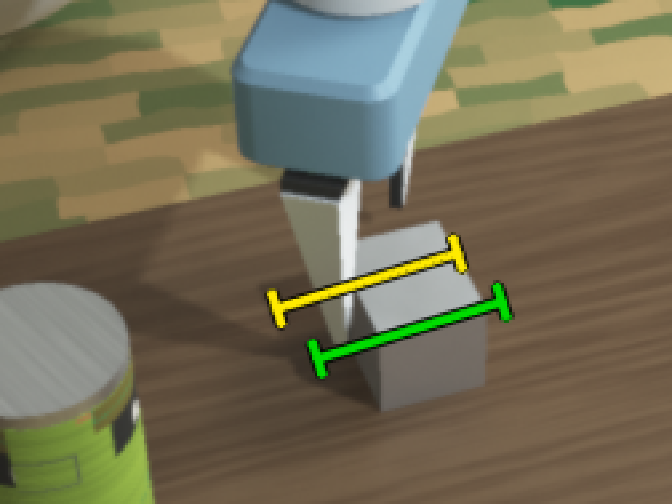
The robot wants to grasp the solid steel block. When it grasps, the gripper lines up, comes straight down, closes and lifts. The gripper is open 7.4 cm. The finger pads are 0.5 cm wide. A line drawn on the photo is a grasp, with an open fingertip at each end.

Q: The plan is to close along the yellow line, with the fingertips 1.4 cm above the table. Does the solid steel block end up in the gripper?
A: No.
